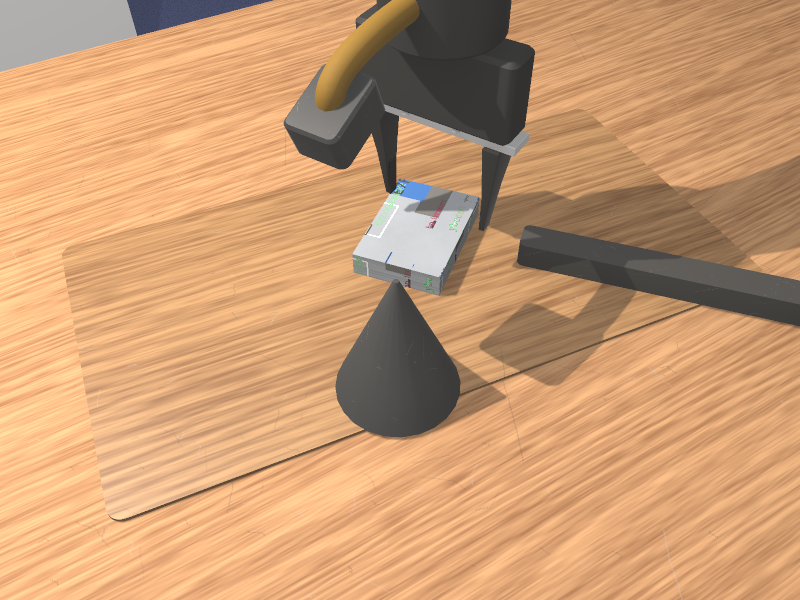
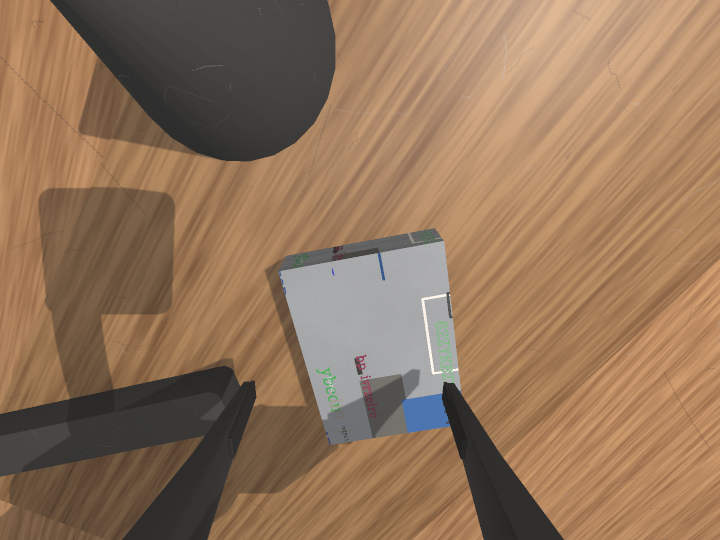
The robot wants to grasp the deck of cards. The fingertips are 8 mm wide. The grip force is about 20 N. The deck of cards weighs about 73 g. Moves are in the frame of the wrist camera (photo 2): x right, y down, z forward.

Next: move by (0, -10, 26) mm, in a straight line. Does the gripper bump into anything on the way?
Yes.

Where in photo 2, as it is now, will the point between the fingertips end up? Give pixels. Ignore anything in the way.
(350, 346)

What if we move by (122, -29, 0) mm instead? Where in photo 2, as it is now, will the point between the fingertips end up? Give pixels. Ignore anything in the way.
(683, 309)

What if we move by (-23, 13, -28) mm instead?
(266, 464)

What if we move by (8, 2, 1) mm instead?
(370, 394)

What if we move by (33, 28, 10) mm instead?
(434, 453)

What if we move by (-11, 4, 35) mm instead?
(326, 374)

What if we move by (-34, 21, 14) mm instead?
(265, 429)
